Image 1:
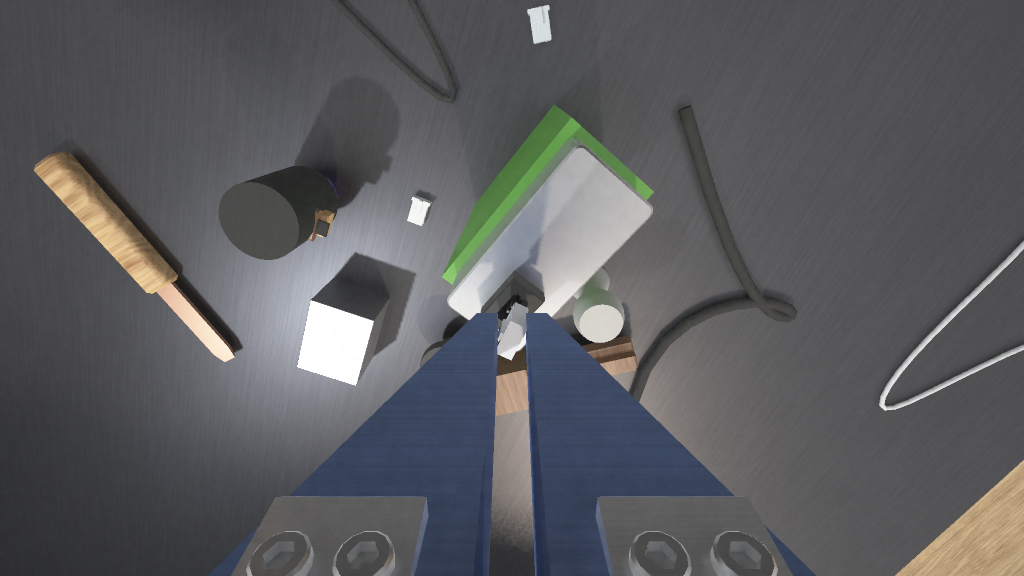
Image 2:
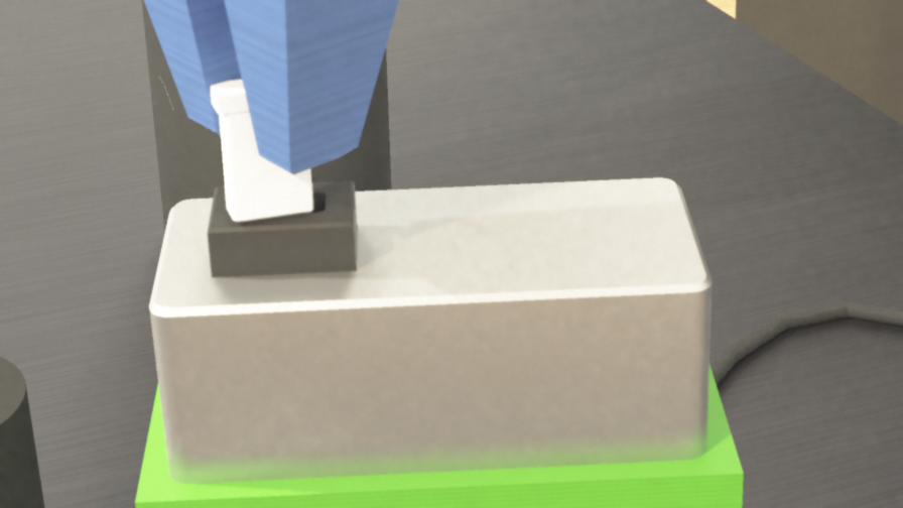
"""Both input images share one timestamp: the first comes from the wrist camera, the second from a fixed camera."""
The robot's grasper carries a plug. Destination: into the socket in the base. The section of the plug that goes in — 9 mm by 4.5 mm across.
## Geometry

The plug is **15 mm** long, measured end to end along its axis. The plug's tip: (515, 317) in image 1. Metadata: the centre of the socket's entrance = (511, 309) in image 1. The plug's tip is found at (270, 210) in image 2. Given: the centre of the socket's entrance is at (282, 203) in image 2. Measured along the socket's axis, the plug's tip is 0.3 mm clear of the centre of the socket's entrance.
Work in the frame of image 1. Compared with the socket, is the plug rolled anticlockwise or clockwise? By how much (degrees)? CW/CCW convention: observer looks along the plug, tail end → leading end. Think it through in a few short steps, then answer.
Across its leading end, its midline runs from (508, 314) to (522, 320)
Matched to the socket, that would run from (509, 312) to (521, 322)
So it's rolled about 15° anticlockwise
Answer: 15° anticlockwise

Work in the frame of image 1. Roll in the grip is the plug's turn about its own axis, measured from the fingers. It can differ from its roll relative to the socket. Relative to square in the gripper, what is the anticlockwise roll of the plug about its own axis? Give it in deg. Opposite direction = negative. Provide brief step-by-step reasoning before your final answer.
Across its leading end, its midline runs from (508, 314) to (522, 320)
Square in the fingers, that would run from (508, 317) to (523, 317)
So it's rolled about 24° clockwise
Answer: -24

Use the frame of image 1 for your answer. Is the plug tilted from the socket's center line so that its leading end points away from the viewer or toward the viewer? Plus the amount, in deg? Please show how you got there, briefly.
If it were straight, the plug would be seen about 28° from end-on
It's seen about 25° from end-on
Its tail end leans 28 - 25 = 3° toward the viewer, so its leading end points away from the viewer
Answer: 3° away

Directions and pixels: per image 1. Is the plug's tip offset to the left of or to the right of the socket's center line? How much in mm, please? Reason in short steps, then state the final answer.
Leading end at (515, 317), socket at (511, 309)
Gap along the axis ≈ 0.3 mm
Pushed straight in, it lands at (515, 316)
Its miss has a component of 4.3 px to the right
Scale that way ≈ 3.42 px/mm
Offset = 4.3 / 3.42 = 1.3 mm
Answer: 1.3 mm right

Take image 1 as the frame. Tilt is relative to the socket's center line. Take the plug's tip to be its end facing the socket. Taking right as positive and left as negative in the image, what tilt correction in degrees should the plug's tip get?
-3°

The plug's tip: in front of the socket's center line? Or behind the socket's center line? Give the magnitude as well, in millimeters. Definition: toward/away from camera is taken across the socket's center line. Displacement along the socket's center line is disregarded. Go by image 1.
2.4 mm behind

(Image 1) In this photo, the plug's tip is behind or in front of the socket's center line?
behind

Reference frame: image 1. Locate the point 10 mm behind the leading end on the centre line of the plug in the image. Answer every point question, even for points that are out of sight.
(512, 332)

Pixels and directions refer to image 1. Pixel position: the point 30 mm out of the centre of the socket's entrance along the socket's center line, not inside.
(507, 367)

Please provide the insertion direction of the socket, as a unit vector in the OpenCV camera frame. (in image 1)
[0.04, -0.41, 0.91]

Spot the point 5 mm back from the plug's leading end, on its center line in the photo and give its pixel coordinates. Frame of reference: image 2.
(267, 168)

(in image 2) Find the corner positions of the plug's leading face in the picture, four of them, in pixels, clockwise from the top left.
(226, 209), (305, 198), (314, 212), (234, 223)

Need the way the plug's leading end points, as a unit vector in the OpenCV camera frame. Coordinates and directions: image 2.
[0.03, 0.92, 0.38]

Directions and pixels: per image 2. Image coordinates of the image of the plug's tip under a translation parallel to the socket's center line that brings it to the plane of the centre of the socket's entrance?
(270, 213)
